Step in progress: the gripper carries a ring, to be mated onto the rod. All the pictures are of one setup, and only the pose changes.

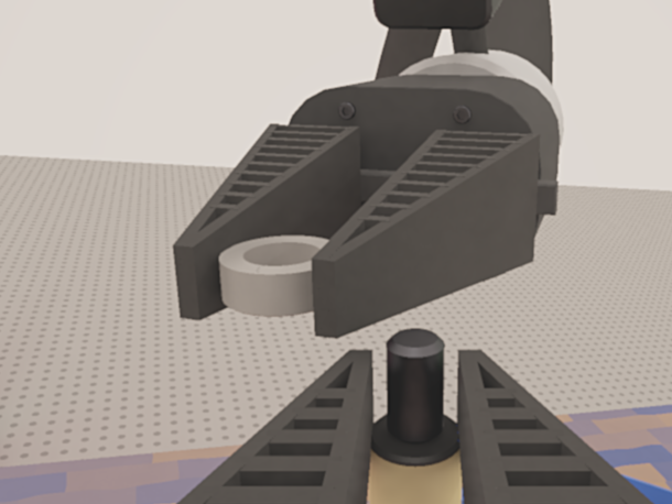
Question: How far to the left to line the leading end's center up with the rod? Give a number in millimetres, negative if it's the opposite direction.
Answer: -23
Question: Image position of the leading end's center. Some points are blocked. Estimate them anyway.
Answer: (284, 293)
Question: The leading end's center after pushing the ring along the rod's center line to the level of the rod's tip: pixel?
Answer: (285, 300)
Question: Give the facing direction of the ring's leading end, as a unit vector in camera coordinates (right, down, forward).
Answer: [0.00, 0.96, 0.27]
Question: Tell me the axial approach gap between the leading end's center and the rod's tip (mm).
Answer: 1 mm

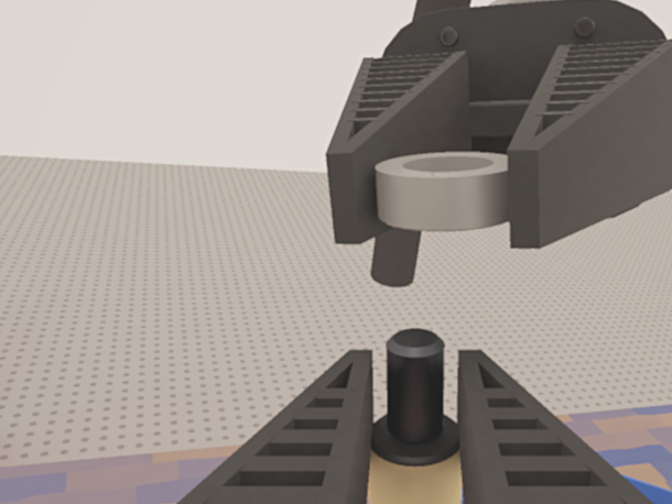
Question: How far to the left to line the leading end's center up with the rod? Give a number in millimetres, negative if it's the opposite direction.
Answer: 5
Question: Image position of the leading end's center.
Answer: (449, 213)
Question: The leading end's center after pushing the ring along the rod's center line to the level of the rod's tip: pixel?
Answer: (447, 335)
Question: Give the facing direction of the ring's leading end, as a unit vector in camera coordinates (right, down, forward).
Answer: [0.04, 0.97, 0.25]
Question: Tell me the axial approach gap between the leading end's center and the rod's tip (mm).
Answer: 21 mm

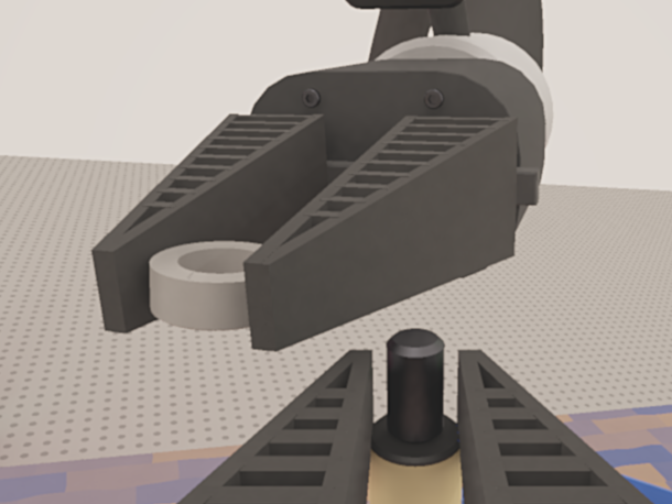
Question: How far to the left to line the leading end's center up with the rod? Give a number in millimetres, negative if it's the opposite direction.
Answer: -32
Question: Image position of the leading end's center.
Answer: (222, 304)
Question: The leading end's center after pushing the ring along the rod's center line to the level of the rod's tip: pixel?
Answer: (224, 329)
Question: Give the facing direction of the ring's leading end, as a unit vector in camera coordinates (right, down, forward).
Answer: [-0.07, 0.97, 0.24]
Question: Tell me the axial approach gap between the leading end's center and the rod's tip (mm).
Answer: 5 mm

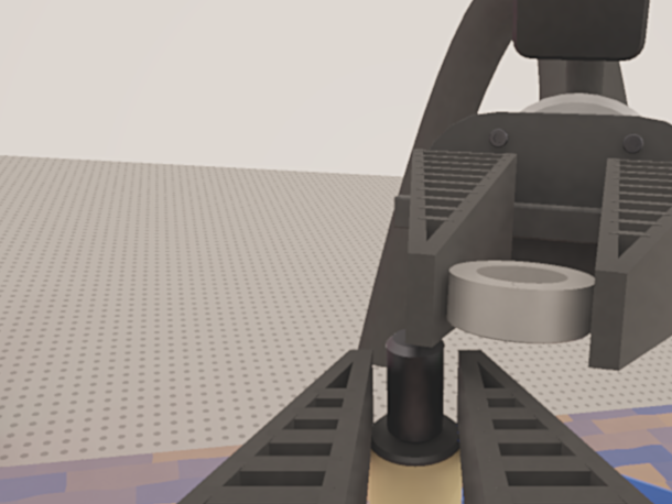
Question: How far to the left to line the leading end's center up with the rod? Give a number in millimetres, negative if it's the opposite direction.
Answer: 17
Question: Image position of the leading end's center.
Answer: (518, 323)
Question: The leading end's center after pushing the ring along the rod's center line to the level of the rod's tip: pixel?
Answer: (517, 349)
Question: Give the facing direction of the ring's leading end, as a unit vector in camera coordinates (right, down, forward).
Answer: [-0.05, 0.99, 0.12]
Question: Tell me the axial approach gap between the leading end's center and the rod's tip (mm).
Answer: 5 mm

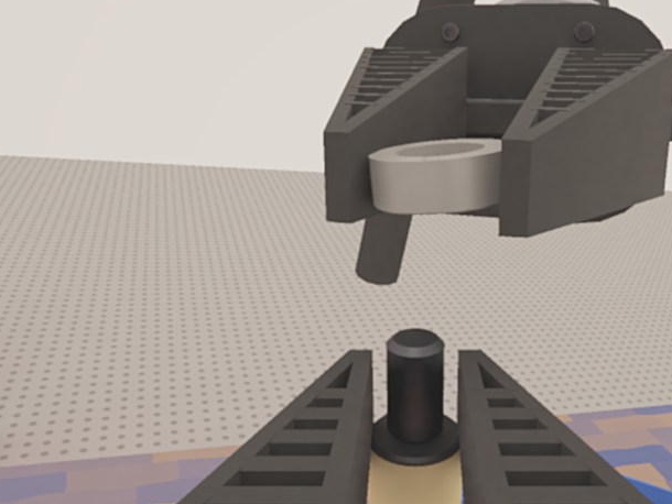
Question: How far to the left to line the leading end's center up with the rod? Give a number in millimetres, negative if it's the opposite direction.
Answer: 5
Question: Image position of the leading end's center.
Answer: (443, 198)
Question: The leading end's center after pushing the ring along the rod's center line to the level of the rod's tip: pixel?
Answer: (442, 330)
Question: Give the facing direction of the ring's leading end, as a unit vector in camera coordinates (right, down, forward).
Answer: [0.09, 0.97, 0.24]
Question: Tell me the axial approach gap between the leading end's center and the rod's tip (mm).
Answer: 23 mm
